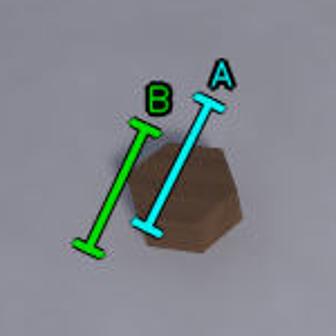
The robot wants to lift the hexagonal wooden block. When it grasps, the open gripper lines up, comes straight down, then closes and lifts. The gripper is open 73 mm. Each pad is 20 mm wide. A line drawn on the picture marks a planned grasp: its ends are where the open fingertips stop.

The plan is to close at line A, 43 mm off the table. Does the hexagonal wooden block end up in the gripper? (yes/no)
no
